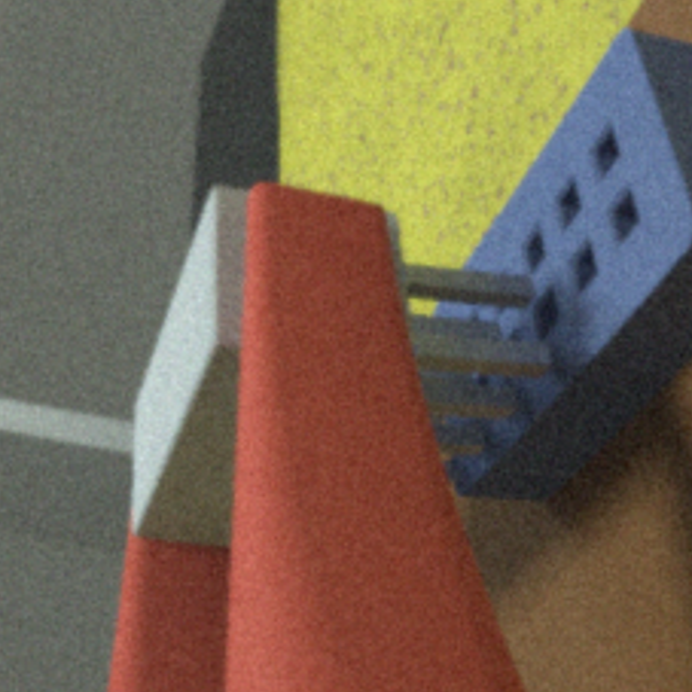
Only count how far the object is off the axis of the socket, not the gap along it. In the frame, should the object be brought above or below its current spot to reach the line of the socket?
Above
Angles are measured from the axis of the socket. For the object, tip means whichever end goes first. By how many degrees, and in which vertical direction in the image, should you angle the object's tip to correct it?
2° down
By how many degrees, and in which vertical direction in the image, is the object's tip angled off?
2° up
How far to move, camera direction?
6.1 mm toward the camera.
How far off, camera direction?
6.1 mm too far from the camera.
